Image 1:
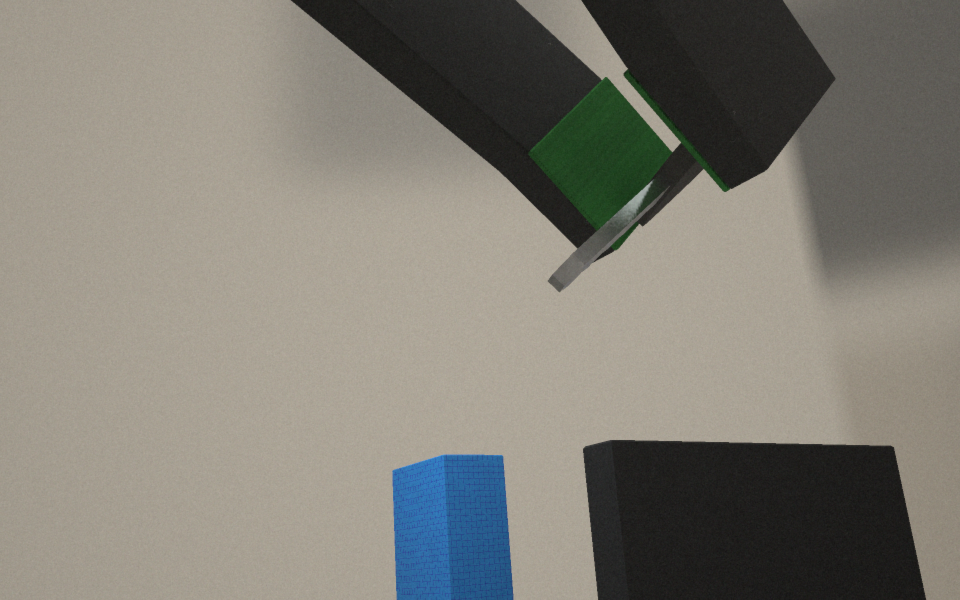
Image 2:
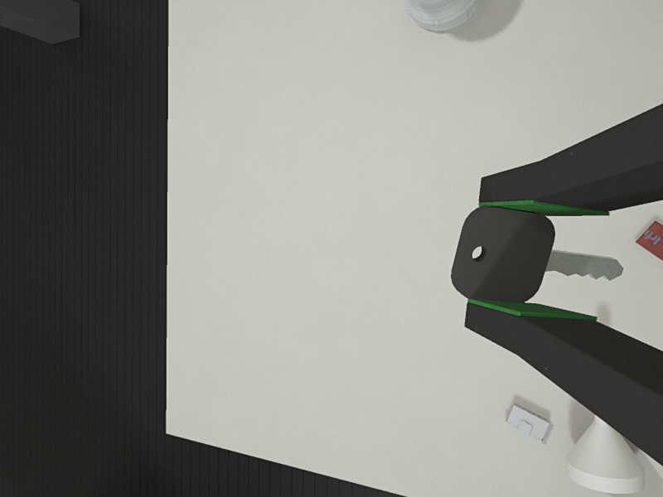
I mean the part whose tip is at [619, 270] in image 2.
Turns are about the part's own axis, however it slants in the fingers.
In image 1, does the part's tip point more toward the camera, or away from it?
toward

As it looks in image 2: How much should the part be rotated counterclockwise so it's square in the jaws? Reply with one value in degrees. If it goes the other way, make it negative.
+14

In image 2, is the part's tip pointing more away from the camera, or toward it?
away

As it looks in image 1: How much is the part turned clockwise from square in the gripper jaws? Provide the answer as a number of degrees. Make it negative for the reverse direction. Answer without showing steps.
-14
